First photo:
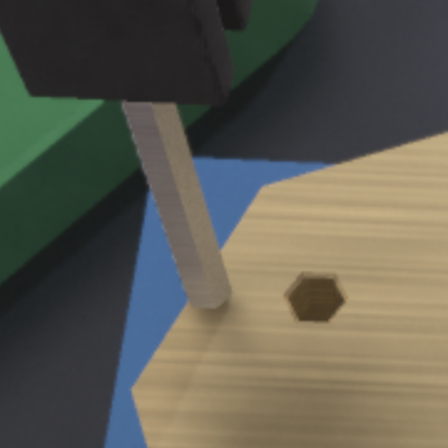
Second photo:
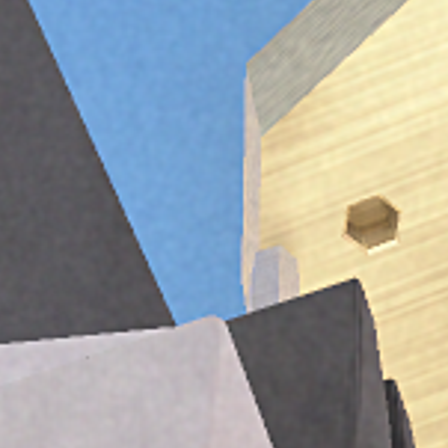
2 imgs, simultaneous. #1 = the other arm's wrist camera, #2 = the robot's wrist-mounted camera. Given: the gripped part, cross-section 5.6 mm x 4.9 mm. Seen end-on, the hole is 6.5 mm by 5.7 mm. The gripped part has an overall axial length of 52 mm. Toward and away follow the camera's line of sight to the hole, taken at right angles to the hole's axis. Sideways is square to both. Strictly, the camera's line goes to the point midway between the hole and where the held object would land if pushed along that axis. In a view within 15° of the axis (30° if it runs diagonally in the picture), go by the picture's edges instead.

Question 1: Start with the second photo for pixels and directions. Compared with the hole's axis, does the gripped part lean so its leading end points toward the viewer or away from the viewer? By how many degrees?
away, 8.2°
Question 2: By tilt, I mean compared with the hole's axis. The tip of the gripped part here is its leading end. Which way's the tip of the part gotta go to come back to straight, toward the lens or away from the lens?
Toward
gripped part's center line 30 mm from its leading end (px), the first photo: x=151, y=113
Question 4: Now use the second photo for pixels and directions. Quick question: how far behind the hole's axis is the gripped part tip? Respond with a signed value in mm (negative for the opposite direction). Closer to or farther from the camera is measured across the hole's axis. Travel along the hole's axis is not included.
1.7
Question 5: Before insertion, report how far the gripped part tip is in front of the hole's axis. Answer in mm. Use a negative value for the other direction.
-1.7
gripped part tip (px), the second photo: x=274, y=267
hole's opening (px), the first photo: x=315, y=297
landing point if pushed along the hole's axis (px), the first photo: x=209, y=295
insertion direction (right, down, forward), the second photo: [-0.08, -0.37, 0.93]
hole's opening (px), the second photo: x=373, y=224
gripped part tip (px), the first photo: x=208, y=292
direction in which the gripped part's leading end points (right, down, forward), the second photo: [0.01, -0.25, 0.97]
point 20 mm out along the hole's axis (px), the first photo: x=290, y=206
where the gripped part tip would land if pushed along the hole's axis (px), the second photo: x=274, y=265
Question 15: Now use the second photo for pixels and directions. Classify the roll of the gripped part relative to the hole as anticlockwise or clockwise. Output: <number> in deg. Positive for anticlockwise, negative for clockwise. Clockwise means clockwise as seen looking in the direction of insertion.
-3.4
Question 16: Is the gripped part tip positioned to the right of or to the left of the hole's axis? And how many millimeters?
left, 11.9 mm
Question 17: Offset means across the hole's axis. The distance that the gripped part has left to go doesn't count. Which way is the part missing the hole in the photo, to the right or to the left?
It's missing it to the left.
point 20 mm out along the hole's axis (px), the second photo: x=398, y=297
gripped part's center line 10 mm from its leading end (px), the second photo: x=273, y=293
